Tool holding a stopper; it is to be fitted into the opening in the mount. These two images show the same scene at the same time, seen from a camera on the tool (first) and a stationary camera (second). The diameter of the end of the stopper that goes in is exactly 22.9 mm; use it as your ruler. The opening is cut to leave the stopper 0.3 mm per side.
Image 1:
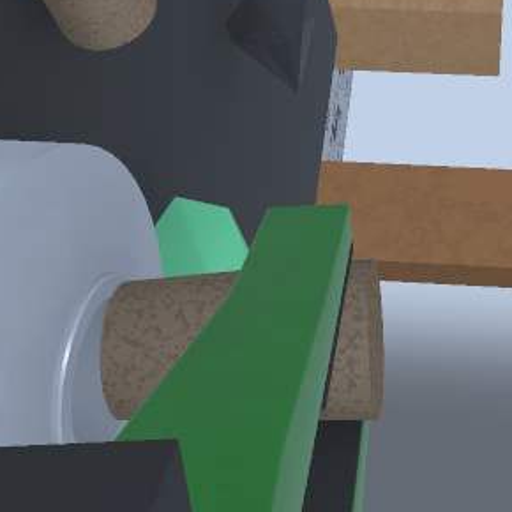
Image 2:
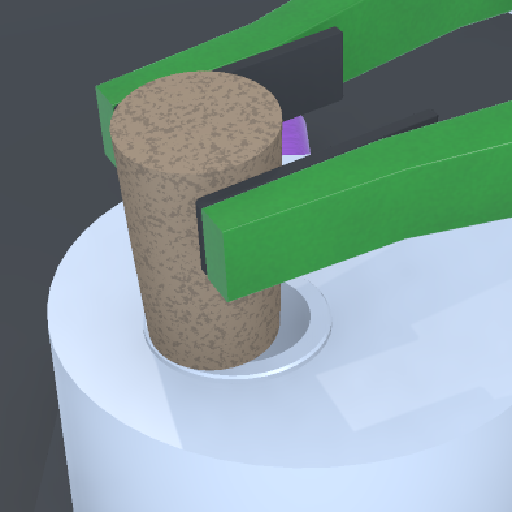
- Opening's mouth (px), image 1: (105, 374)
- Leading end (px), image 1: (125, 349)
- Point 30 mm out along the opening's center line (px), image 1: (300, 386)
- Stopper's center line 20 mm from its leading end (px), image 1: (252, 343)
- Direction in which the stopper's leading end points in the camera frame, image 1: [-1.00, 0.05, 0.02]
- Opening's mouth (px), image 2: (237, 316)
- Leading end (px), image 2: (214, 323)
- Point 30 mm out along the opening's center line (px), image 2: (231, 156)
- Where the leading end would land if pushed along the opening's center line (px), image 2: (214, 329)
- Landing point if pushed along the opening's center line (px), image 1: (117, 349)
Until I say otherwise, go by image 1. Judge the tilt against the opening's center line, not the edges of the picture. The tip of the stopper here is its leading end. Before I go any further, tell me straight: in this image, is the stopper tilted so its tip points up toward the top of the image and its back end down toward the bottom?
No
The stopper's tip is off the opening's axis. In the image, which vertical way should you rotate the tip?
Up
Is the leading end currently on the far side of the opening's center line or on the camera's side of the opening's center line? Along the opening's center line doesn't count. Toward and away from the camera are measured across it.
Far side
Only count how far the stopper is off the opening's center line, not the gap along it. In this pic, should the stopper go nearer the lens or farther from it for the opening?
Nearer
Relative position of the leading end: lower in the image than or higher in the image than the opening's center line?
Higher
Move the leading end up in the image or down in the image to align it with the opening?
Down
